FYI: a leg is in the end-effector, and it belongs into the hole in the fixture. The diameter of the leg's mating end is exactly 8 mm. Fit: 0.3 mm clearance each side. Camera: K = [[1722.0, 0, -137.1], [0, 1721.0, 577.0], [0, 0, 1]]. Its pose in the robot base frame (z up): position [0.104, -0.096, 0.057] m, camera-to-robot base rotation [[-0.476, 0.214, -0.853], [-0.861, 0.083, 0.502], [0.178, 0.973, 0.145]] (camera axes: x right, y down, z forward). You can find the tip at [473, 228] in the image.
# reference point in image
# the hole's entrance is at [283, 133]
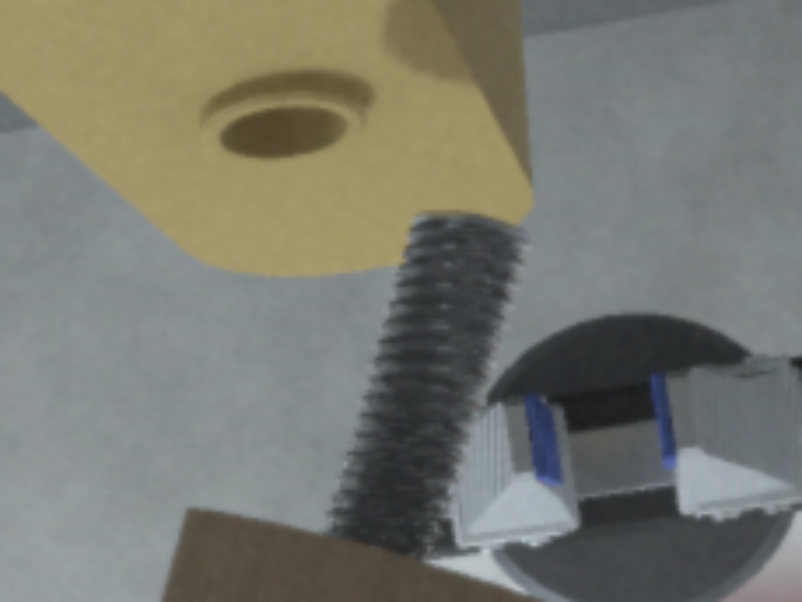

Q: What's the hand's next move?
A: Tilt the leg's back end 19° right and 5° closer to the camera, pivoting on its tip. Move the leg 11.8 mm left. Then push it straight in.

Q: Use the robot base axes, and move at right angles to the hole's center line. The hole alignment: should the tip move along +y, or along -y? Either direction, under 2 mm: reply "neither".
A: +y

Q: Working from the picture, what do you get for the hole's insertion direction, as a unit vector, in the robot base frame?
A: [-0.35, 0.00, -0.94]

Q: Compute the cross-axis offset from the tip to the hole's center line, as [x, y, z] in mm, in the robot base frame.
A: [2.2, 11.5, -0.9]

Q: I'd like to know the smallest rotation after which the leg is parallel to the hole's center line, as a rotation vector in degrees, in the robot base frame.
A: [18, 1, -7]
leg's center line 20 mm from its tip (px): [384, 523]
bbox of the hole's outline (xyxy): [219, 106, 347, 158]
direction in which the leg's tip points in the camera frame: [0.28, -0.96, -0.02]
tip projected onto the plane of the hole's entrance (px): [466, 109]
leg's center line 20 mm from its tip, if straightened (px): [491, 530]
